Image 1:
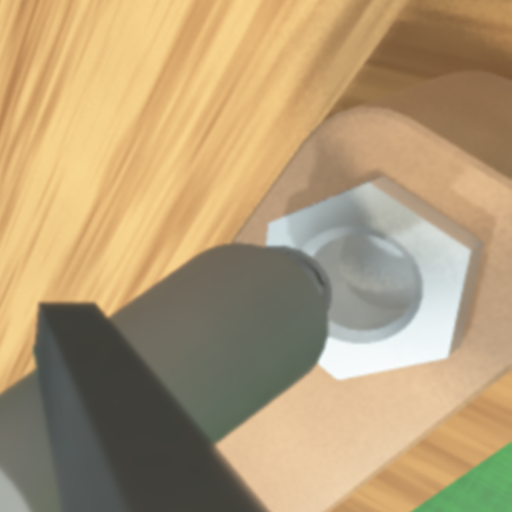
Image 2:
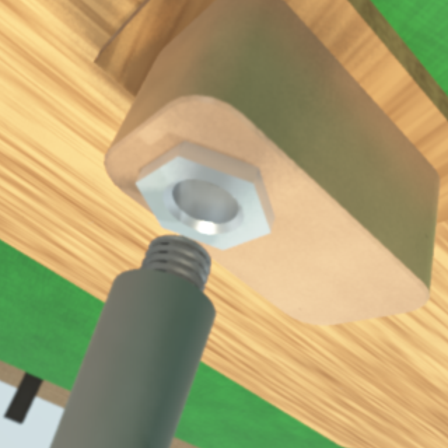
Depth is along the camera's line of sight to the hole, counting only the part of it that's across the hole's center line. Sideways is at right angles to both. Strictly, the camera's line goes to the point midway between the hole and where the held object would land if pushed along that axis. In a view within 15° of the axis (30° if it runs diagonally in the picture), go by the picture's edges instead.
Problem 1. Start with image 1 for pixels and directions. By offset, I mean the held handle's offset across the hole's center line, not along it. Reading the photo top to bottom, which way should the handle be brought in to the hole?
Toward the bottom
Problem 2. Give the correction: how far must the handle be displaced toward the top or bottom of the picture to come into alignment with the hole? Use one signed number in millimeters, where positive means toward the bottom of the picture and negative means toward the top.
+5 mm
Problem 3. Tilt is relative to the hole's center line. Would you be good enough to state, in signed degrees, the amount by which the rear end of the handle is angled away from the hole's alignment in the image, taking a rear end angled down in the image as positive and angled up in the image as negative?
+4.1°
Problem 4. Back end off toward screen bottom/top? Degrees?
Toward screen bottom, 4.1°
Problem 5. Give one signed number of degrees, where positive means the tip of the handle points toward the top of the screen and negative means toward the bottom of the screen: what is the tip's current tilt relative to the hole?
4.1
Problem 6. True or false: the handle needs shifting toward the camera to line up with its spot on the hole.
True
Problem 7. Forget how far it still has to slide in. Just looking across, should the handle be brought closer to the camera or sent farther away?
closer
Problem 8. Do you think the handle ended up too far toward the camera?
No
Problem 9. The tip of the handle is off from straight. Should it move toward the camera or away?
toward
